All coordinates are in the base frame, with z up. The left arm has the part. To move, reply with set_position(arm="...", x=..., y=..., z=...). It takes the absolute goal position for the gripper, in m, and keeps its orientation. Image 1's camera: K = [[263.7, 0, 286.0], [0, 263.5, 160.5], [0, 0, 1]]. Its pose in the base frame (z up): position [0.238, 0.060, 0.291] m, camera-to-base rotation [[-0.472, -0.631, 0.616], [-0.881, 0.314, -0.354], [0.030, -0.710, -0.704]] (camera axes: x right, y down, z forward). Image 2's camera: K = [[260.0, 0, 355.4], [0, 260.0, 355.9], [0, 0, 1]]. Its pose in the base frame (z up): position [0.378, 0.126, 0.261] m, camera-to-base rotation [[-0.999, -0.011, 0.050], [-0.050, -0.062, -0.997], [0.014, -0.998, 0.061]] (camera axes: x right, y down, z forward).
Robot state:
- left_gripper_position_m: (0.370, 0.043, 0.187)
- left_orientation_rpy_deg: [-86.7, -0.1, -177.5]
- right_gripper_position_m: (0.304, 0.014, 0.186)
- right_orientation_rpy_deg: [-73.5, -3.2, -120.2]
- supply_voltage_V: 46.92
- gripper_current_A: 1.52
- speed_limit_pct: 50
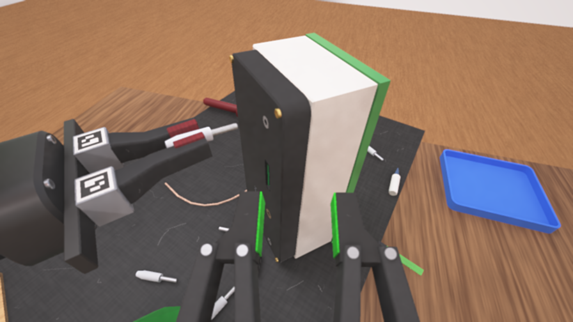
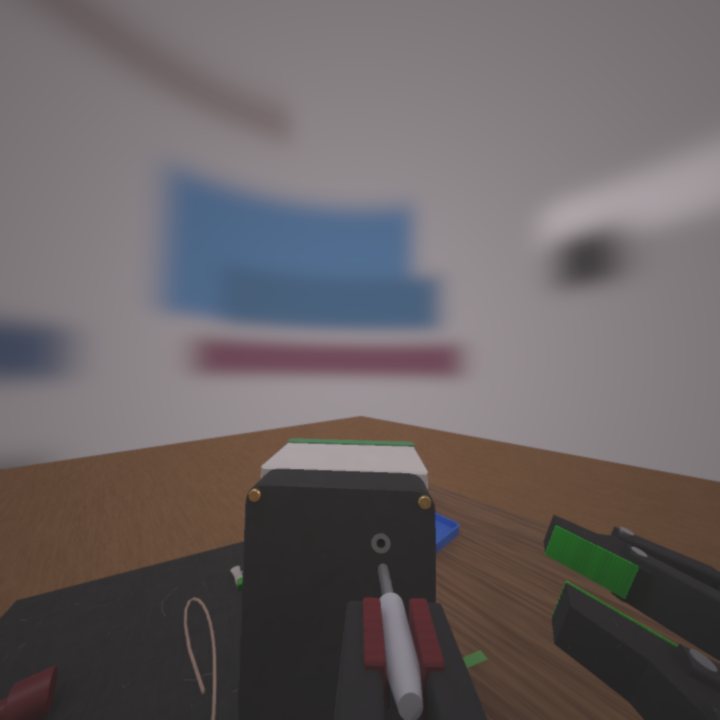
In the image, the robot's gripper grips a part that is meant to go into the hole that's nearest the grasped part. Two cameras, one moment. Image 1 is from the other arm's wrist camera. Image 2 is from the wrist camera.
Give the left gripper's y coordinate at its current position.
0.043

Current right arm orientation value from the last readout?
[-73.5, -3.2, -120.2]
